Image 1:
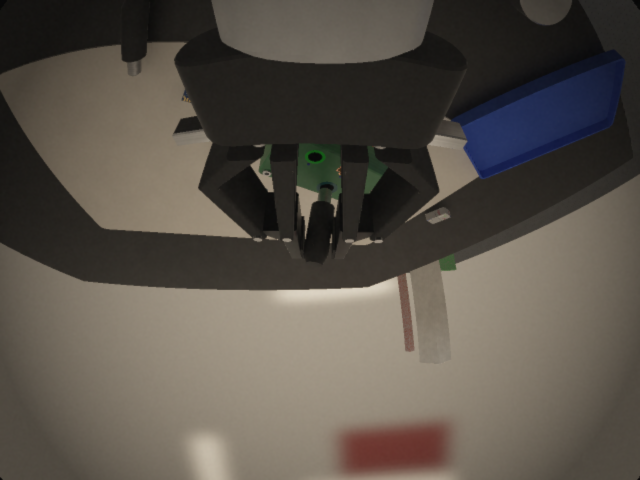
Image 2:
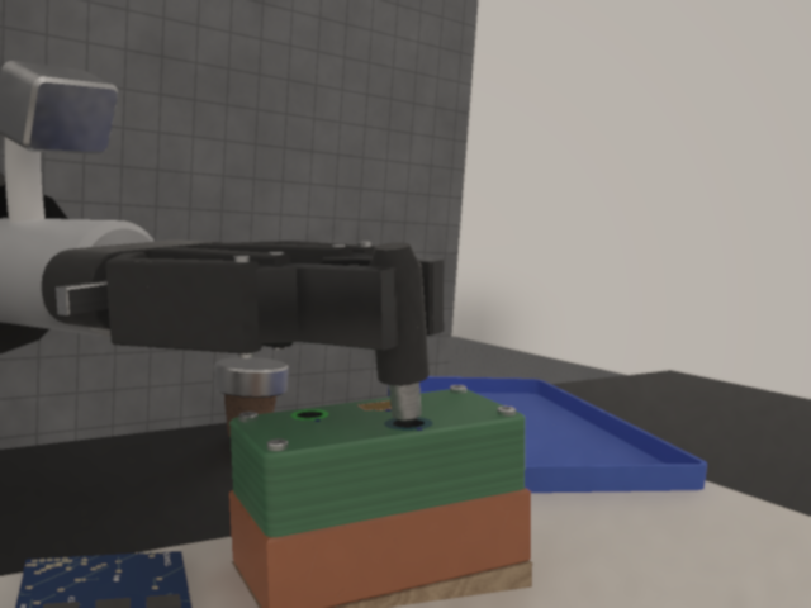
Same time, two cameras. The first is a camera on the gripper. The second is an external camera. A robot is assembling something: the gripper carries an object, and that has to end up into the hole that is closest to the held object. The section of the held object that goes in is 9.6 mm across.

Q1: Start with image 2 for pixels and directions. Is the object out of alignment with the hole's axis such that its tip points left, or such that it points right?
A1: right

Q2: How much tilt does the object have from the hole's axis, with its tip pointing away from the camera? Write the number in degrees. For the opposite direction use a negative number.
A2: 6.7

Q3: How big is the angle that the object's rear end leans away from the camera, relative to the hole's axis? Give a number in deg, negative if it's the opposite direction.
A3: -6.7

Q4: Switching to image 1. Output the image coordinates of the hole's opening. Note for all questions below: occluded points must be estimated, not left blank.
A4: [327, 187]

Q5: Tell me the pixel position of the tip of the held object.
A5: [325, 190]

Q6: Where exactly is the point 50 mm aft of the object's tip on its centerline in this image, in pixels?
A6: [315, 256]

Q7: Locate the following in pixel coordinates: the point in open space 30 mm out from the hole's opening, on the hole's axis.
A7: [327, 225]

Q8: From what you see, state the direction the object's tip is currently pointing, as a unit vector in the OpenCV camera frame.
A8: [0.14, -0.92, 0.35]

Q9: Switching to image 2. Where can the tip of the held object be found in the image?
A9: [406, 417]

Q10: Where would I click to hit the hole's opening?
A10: [408, 423]

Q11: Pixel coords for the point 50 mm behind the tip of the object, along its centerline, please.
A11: [394, 263]

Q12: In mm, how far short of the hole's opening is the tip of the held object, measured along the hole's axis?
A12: 2.0 mm

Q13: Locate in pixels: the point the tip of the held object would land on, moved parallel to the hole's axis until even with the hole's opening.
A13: [407, 424]

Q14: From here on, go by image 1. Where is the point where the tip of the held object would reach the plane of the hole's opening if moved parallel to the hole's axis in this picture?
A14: [325, 187]

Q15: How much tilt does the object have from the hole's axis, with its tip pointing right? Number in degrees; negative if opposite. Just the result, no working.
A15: 7.7

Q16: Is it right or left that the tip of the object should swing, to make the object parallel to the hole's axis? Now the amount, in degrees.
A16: left, 7.7 degrees

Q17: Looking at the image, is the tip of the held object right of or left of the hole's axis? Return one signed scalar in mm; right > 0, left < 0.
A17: -0.9
